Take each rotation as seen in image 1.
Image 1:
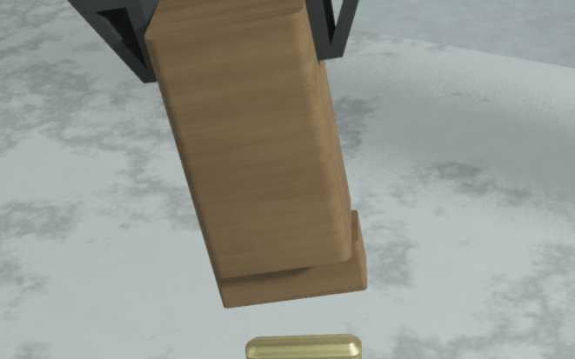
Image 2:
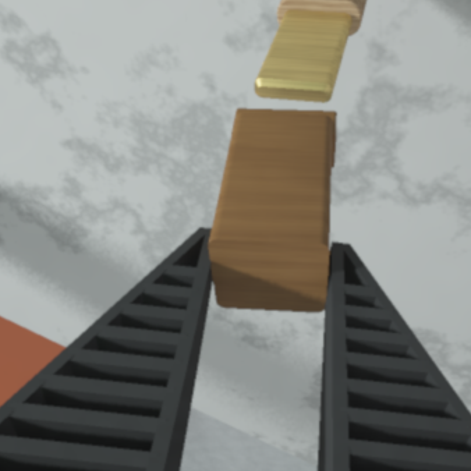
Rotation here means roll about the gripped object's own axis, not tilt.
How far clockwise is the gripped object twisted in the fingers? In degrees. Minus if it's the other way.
-6
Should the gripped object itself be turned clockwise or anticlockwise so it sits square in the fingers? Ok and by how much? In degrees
clockwise, 6°
